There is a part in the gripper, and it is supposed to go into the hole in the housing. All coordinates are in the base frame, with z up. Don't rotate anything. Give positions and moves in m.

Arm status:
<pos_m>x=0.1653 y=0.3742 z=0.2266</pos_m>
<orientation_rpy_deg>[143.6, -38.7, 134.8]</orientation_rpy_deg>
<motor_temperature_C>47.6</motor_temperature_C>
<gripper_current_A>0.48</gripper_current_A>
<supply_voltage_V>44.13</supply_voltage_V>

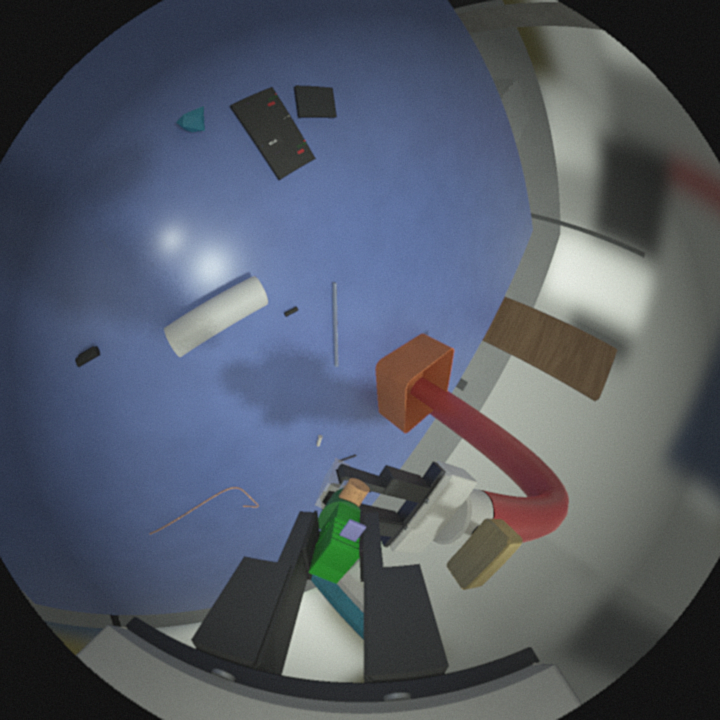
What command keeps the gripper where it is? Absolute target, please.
x=0.1653 y=0.3742 z=0.2266
